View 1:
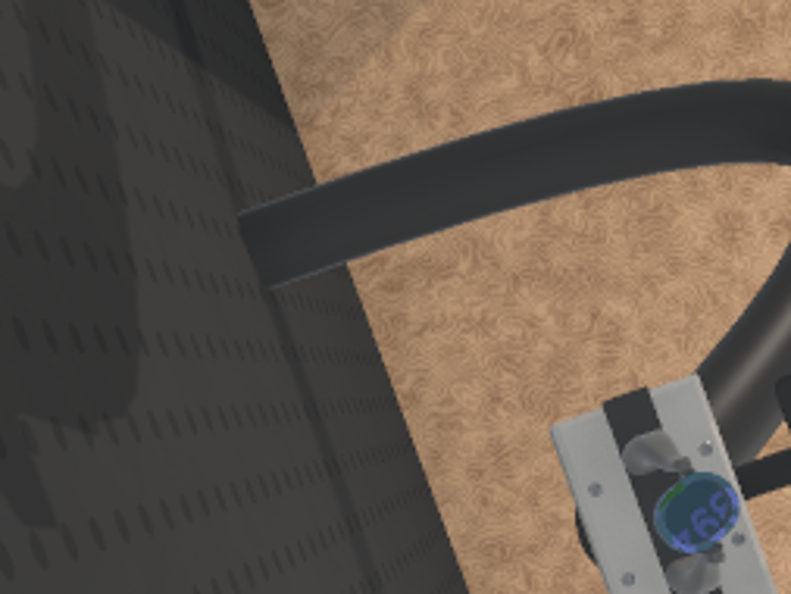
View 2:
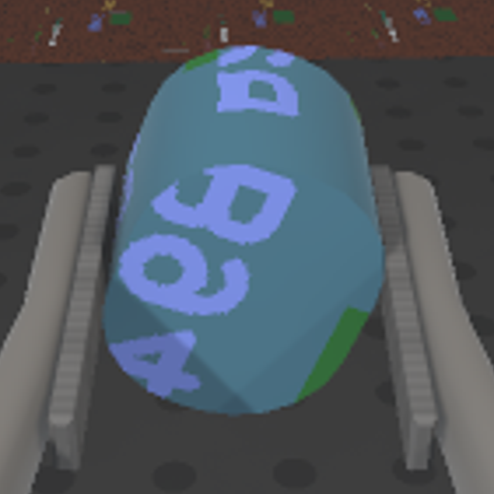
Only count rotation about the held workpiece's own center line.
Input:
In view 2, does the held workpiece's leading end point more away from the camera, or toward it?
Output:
away
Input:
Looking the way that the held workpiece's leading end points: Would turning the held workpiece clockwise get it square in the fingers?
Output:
no
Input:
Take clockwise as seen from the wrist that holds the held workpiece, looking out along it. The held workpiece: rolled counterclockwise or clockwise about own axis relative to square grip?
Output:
clockwise
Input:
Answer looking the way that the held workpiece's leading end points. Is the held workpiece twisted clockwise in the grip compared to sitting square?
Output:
yes
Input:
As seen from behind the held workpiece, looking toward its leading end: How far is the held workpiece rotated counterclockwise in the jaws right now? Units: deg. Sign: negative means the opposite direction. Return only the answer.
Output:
-21
